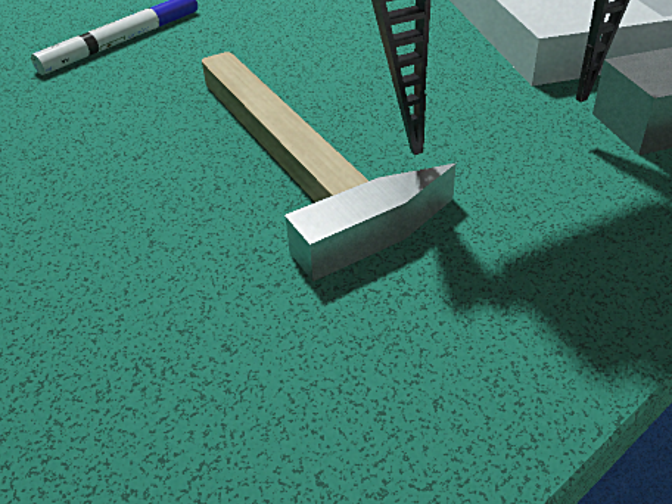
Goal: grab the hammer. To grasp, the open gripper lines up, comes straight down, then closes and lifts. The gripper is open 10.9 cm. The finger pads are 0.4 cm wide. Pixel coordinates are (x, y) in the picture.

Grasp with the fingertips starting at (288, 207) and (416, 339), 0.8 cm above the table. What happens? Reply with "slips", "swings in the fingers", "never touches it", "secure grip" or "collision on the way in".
secure grip
